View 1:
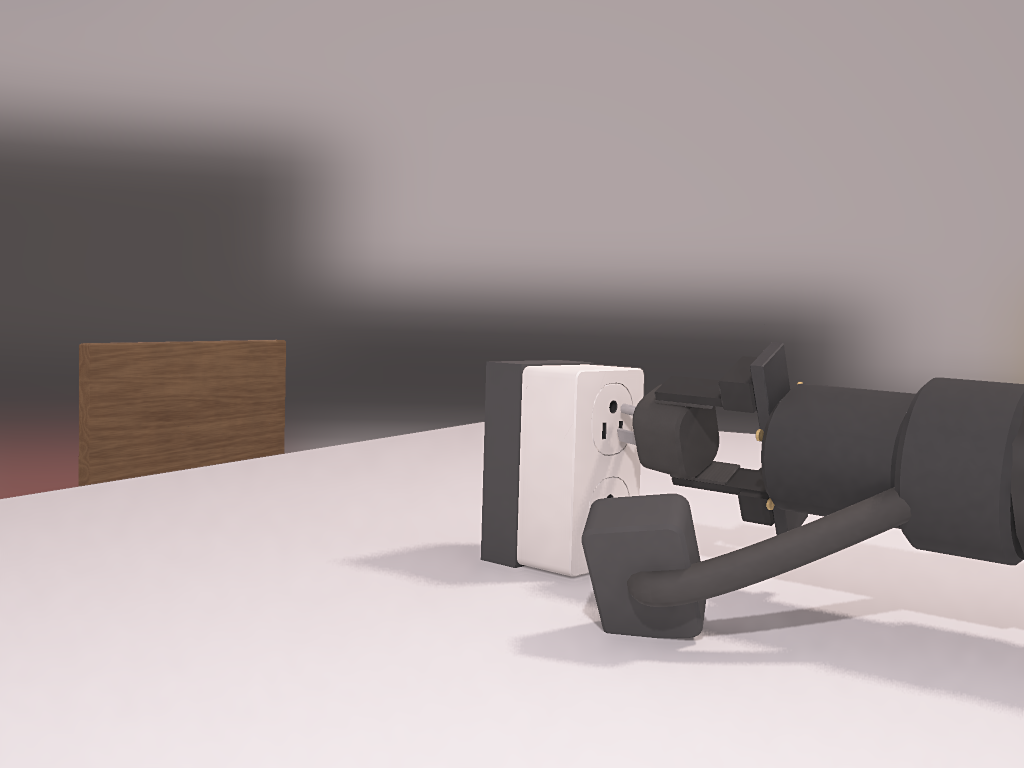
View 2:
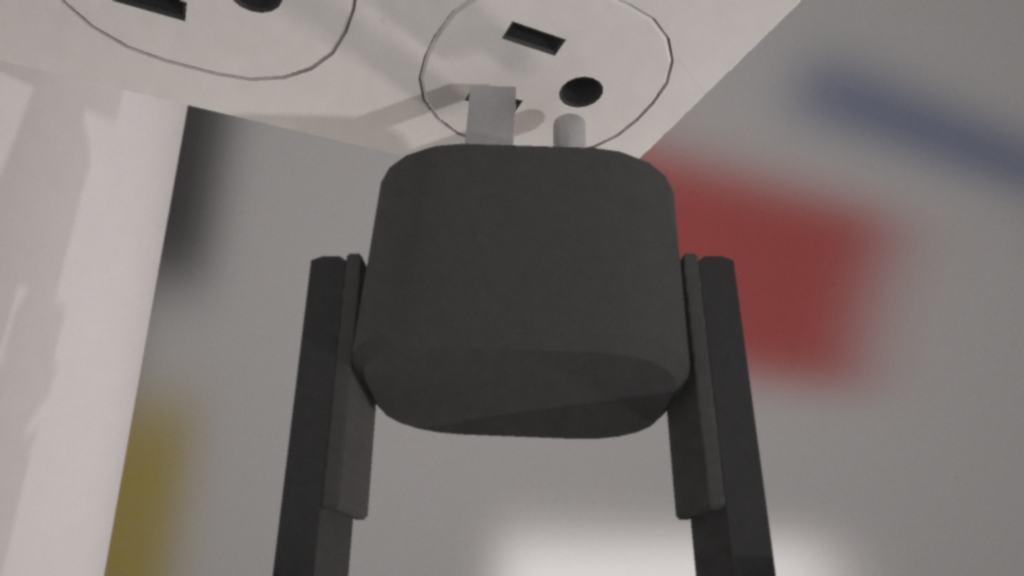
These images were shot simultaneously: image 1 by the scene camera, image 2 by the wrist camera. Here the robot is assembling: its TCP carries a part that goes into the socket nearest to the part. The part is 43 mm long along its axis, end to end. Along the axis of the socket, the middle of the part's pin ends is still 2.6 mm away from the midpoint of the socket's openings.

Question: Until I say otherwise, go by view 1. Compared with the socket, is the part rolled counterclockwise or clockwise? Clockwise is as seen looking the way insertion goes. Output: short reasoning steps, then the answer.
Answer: Across its tip, its midline runs from [621, 403] to [627, 433]
Matched to the socket, that would run from [626, 401] to [622, 435]
So it's rolled about 26° counterclockwise
=> counterclockwise
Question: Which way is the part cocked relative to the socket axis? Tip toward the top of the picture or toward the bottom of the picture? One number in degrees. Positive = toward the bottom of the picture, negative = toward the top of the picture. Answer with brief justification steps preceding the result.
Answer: Tip at [624, 418]
30 mm back along its center line: [676, 431]
If it were straight, that would be at [677, 424]
The difference has a component of 7.0 px toward the bottom of the picture
At about 2.18 px/mm, that's 7.0 / 2.18 = 3.2 mm
Its back end leans asin(3.2 / 30) = 6° that way, so its tip points toward the top of the picture
=> -6
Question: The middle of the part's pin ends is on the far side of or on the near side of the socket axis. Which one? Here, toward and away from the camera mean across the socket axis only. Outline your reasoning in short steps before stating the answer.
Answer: View 1: tip at [624, 418], socket at [612, 419]
View 2: tip at [529, 121], socket at [545, 81]
Let g be the gap along the axis, d the offset away from view 1's camera, and s the offset downward in view 1
s ≈ -0.9 mm
In view 1 it looks 5.5 mm out along the axis: 0.8 g + 0.6 d = 5.5
In view 2 it looks -2.9 mm across the axis (right is positive): -0.63 d - 0.77 s = -2.9
Solving: g = 2.6 mm, d = 5.7 mm
=> far side
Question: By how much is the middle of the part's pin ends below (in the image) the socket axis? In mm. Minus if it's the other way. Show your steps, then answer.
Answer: Tip at [624, 418], socket at [612, 419]
Gap along the axis ≈ 2.6 mm
Pushed straight in, it lands at [620, 418]
Its miss has a component of 1.9 px toward the top of the picture
Scale that way ≈ 2.1 px/mm
Offset = 1.9 / 2.1 = 0.9 mm
=> -0.9
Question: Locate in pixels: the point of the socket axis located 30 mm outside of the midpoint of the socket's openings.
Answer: [665, 425]
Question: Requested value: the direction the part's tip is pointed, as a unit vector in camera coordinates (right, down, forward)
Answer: [-0.73, -0.18, 0.67]
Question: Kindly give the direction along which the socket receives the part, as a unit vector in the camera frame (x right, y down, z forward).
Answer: [-0.74, -0.07, 0.67]
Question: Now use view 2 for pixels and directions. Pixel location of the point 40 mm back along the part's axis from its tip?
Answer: [519, 376]
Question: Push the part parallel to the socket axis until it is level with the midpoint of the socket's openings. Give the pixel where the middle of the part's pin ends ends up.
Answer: [528, 107]
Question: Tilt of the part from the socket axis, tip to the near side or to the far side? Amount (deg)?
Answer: far side, 3 degrees
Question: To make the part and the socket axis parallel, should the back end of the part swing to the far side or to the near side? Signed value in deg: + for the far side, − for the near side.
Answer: 3
